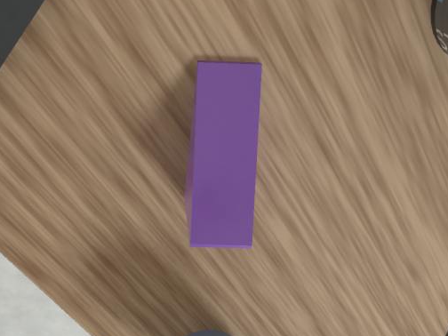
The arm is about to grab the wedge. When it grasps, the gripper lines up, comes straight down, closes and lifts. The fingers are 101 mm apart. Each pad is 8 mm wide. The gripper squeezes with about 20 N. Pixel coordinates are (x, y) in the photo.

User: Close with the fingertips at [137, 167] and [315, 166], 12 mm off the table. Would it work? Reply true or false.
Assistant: true
